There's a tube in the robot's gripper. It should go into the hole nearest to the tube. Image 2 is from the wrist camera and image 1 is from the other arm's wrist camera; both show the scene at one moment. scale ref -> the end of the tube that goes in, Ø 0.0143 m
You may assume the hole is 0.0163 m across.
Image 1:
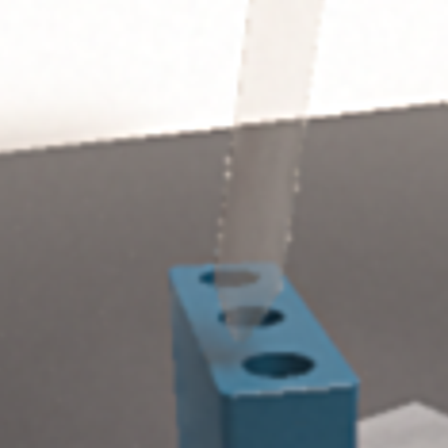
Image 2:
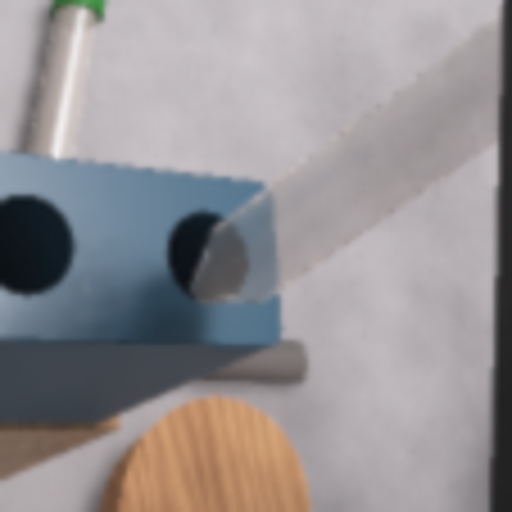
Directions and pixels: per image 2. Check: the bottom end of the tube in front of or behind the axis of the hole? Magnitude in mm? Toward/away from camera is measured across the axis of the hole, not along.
in front, 7.8 mm
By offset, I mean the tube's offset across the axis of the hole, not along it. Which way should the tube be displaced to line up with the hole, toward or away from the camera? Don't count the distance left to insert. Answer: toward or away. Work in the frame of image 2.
away
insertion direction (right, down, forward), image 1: [-0.03, 0.90, 0.44]
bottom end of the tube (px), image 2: (200, 292)
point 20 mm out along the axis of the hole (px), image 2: (271, 221)
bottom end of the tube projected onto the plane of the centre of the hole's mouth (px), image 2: (185, 300)
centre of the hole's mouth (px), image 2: (208, 257)
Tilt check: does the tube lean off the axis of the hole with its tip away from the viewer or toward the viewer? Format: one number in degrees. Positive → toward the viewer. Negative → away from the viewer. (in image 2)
7.8
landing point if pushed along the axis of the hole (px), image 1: (240, 359)
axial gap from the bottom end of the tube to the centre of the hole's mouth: 4.9 mm
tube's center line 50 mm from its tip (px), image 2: (394, 152)
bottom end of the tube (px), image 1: (239, 338)
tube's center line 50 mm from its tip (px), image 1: (271, 107)
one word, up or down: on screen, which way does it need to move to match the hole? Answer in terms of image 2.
up
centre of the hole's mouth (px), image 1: (278, 364)
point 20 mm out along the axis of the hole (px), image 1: (277, 275)
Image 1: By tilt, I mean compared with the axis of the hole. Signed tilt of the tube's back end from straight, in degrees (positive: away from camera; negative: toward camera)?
-2.9°
